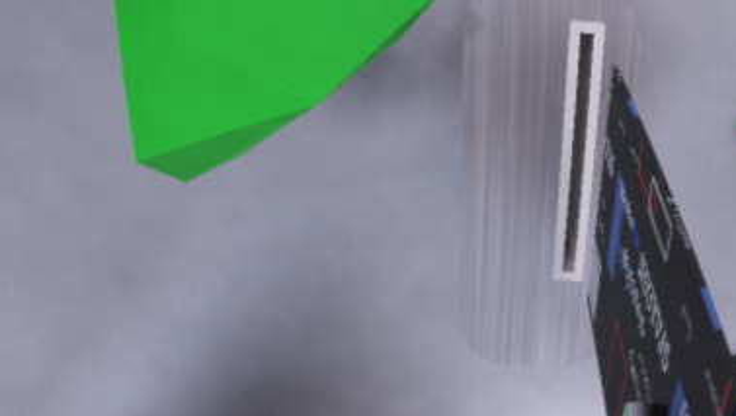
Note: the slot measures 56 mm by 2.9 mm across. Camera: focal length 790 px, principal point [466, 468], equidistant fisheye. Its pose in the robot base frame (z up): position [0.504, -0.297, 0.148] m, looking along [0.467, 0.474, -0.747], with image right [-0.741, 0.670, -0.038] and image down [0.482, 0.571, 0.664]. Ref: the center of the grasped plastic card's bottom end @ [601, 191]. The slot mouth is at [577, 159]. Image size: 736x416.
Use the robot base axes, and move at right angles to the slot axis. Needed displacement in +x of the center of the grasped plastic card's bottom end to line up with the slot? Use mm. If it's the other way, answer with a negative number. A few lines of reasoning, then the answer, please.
Move right ≈ -2.9 mm, along [-0.92, 0.40, 0.00]
Move away from the camera ≈ -2.1 mm, along [0.40, 0.92, 0.00]
x: -2.9 × -0.92 + -2.1 × 0.4 = 1.8 mm
=> 1.8
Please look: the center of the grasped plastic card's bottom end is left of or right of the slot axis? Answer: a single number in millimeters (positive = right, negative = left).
2.9
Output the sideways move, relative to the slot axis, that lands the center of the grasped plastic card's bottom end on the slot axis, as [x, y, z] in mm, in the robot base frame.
[1.8, -3.1, 0.0]
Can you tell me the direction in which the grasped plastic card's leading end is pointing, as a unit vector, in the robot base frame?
[-0.07, -0.12, -0.99]
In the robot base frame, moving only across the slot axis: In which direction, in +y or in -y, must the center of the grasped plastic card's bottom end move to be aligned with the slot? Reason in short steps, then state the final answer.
Move right ≈ -2.9 mm, along [-0.92, 0.40, 0.00]
Move away from the camera ≈ -2.1 mm, along [0.40, 0.92, 0.00]
y: -2.9 × 0.4 + -2.1 × 0.92 = -3.1 mm
=> -y
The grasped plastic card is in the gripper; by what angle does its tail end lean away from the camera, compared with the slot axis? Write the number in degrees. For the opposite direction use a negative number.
8
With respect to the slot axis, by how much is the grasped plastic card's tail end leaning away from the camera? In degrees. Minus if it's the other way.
8
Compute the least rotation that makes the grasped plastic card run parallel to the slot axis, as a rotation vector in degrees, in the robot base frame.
[7, -4, 0]
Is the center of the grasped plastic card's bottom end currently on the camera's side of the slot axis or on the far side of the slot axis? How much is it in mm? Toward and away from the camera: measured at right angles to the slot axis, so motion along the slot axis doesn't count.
Far side, 2.1 mm
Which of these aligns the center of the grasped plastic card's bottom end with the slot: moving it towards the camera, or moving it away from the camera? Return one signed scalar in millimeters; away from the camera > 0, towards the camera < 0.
-2.1
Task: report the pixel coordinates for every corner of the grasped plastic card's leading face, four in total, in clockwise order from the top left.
[611, 71], [616, 72], [591, 294], [587, 294]
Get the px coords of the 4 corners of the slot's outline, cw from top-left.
[580, 32], [594, 33], [574, 273], [562, 272]
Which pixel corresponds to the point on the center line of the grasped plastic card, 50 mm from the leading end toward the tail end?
[642, 358]
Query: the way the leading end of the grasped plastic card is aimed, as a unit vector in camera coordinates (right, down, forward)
[0.01, -0.76, 0.65]
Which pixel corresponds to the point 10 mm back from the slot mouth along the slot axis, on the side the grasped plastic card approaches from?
[582, 174]
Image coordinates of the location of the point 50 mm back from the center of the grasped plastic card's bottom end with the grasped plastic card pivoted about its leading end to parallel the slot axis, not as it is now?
[638, 321]
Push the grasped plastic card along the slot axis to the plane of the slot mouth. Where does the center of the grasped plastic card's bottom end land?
[593, 164]
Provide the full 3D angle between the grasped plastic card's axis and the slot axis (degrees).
8°
